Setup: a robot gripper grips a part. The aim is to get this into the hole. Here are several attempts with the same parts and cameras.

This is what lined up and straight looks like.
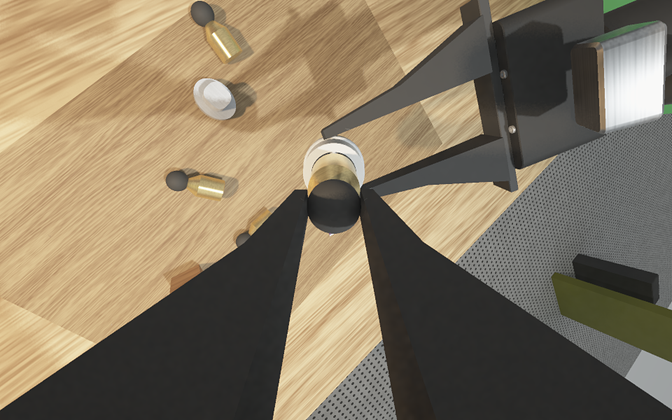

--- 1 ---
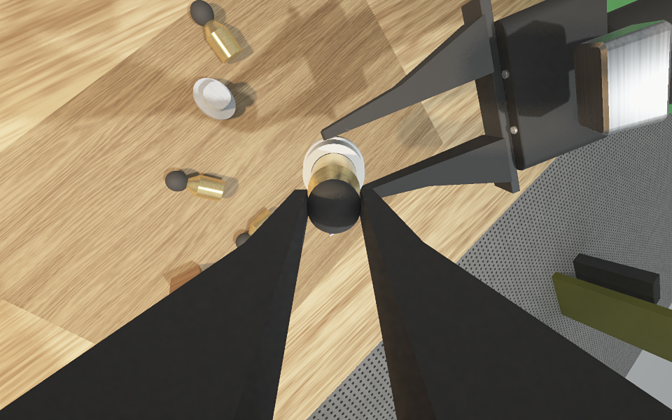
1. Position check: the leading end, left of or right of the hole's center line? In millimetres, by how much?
0.1 mm right
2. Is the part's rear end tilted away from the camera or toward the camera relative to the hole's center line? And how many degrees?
0 degrees
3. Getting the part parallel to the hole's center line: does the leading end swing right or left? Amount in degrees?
0 degrees
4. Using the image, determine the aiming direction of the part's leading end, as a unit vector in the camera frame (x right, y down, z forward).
[-0.01, -0.39, 0.92]

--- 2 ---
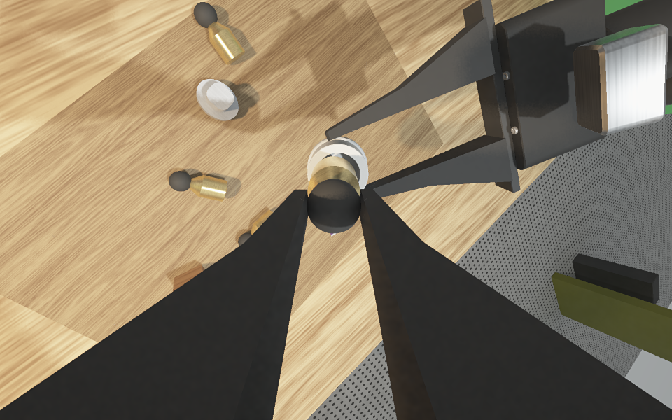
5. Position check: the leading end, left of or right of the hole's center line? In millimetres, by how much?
2.7 mm left
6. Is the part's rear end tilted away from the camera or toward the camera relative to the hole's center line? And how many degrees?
2 degrees toward
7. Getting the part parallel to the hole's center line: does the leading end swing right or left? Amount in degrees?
0 degrees
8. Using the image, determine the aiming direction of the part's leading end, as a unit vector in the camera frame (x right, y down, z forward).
[-0.01, -0.35, 0.94]

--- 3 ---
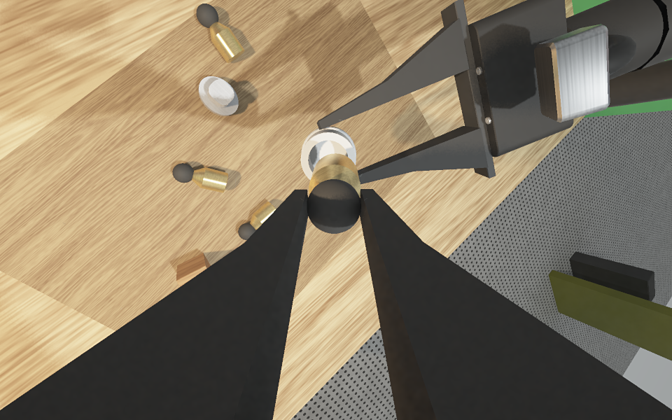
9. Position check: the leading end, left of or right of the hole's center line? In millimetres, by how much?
4.9 mm right
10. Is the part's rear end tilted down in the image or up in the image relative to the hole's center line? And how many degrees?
0 degrees
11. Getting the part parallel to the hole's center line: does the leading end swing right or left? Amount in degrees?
1 degree left
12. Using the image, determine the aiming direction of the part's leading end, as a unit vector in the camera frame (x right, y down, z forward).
[0.01, -0.39, 0.92]

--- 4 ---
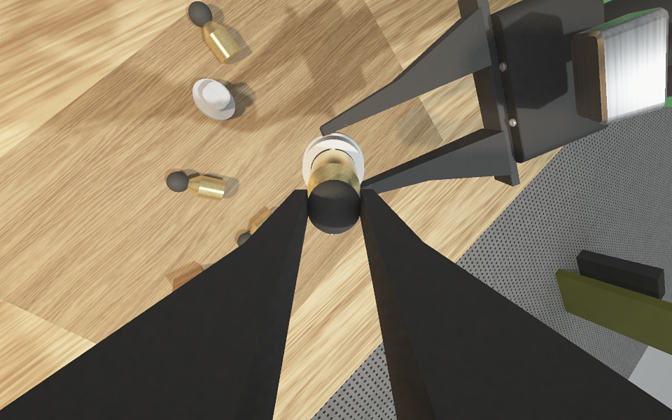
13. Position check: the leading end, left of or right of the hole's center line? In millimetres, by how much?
0.3 mm right
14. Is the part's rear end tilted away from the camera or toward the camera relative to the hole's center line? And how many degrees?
3 degrees away
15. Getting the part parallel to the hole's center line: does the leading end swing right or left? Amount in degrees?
0 degrees
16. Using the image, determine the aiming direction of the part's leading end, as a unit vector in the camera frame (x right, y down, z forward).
[-0.01, -0.43, 0.90]

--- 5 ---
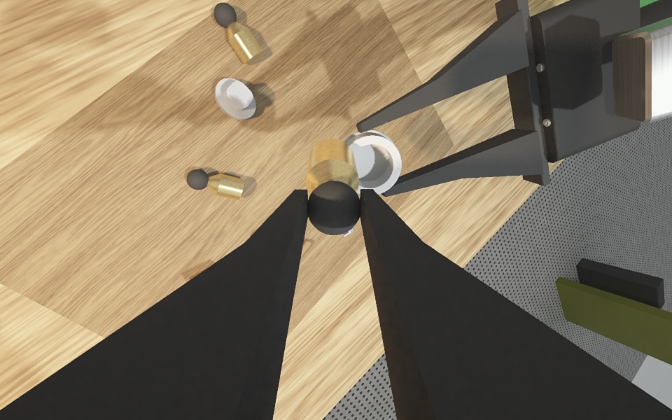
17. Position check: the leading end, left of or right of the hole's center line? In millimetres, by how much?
25.0 mm left
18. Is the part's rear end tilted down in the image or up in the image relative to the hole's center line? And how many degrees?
13 degrees down
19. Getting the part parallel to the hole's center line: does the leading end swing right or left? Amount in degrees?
2 degrees right
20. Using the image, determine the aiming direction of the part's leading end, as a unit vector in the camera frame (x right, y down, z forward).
[-0.04, -0.57, 0.82]

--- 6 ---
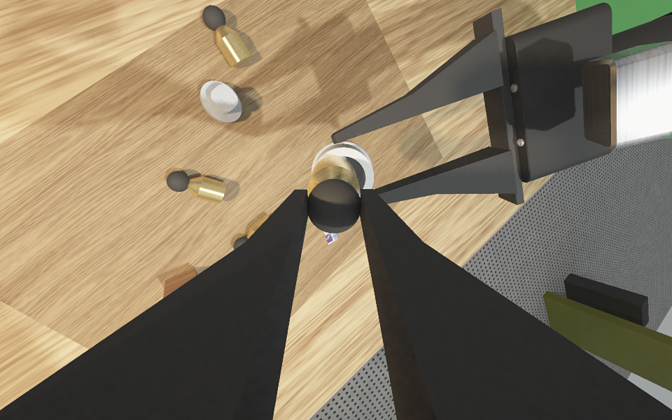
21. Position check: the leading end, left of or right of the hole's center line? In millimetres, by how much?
5.8 mm left
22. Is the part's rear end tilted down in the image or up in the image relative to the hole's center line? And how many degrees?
0 degrees
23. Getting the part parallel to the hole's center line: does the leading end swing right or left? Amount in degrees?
0 degrees
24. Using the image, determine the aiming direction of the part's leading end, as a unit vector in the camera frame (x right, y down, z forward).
[-0.01, -0.35, 0.94]

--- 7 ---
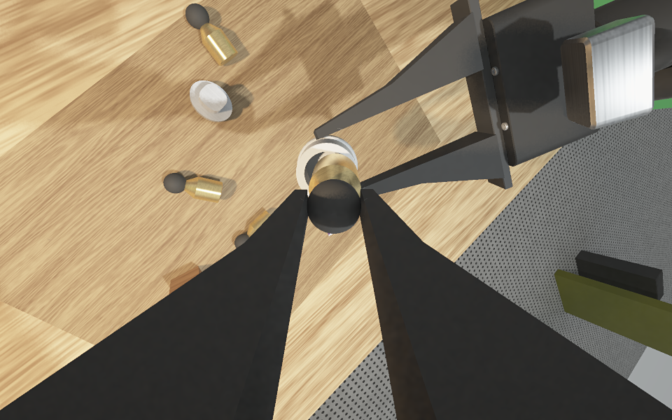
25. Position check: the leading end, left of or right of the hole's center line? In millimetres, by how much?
5.5 mm right
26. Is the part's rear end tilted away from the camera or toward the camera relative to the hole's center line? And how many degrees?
0 degrees
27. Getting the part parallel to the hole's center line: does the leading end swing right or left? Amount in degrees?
1 degree left
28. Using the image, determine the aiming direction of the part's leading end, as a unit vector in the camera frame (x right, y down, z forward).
[0.01, -0.39, 0.92]
